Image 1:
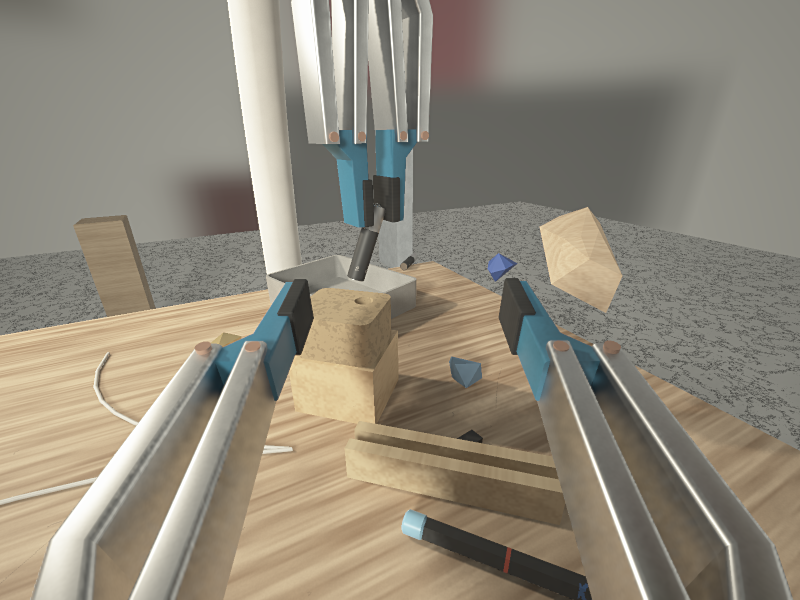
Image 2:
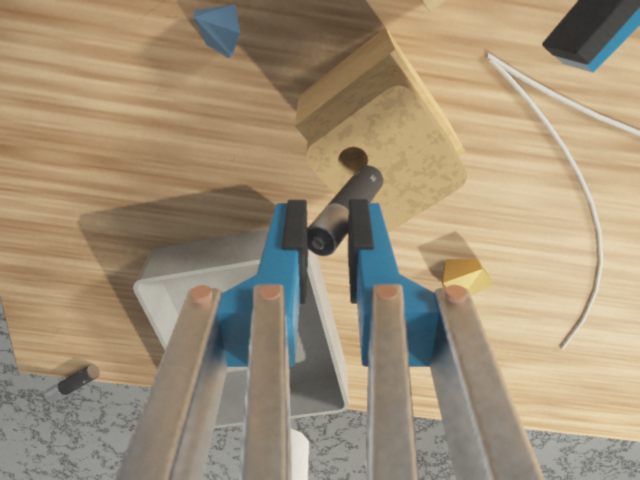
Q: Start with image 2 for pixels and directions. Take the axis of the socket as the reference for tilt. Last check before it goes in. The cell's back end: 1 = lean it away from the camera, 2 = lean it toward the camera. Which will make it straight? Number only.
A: 1
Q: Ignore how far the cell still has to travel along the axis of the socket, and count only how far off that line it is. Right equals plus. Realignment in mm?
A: -5 mm
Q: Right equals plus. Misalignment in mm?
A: 5 mm
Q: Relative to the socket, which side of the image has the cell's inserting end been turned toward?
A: Right
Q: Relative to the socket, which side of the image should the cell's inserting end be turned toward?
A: Left
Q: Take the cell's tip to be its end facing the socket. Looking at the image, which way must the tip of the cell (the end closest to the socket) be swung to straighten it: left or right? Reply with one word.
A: left
